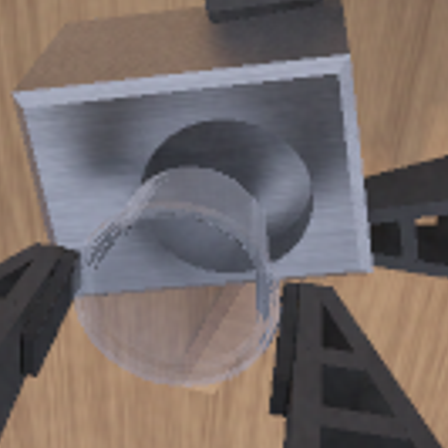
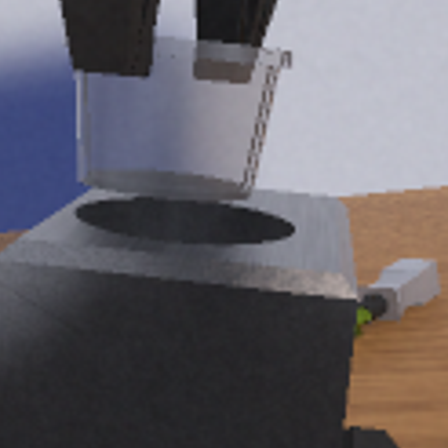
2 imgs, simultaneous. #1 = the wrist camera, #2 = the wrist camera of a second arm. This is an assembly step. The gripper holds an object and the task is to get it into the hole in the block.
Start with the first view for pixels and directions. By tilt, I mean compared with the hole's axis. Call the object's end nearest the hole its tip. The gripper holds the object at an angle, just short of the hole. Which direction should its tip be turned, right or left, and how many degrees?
Left, 2.7 degrees
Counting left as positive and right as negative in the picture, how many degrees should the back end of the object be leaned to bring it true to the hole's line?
-2.7°
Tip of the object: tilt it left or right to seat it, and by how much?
Left by 2.7°
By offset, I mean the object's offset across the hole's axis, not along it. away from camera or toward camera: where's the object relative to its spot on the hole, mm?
away from camera, 5.0 mm
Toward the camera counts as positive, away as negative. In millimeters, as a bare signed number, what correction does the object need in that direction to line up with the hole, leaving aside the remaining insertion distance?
5.0
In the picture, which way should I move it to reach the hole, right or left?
right
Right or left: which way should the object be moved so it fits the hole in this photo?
right
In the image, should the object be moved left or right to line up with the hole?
Right
